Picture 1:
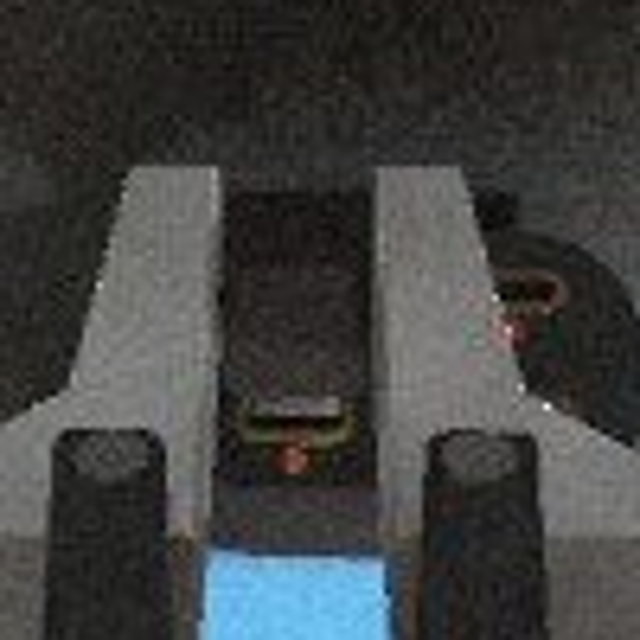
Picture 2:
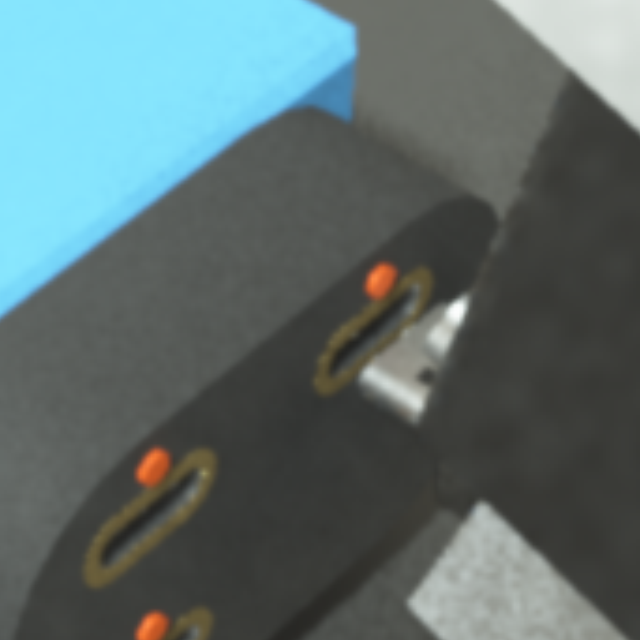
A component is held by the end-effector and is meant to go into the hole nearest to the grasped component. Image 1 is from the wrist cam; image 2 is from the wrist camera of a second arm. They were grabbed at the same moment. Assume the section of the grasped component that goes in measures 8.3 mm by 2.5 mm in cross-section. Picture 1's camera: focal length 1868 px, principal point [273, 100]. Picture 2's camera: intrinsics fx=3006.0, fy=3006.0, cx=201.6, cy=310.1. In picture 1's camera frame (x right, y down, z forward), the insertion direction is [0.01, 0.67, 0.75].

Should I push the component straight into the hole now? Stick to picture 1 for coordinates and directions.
Yes. It's lined up and straight, so slide it straight in.
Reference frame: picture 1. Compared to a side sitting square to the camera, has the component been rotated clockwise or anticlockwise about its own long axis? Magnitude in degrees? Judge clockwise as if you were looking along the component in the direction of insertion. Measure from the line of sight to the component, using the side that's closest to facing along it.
0 deg
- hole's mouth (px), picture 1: [295, 418]
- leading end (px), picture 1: [295, 405]
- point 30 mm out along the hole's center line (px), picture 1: [295, 202]
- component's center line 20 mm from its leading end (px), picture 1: [295, 265]
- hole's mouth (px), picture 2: [373, 331]
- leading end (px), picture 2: [400, 347]
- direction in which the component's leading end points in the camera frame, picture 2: [-0.75, -0.48, 0.46]
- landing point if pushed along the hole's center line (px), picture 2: [374, 331]
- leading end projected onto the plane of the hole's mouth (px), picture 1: [295, 418]
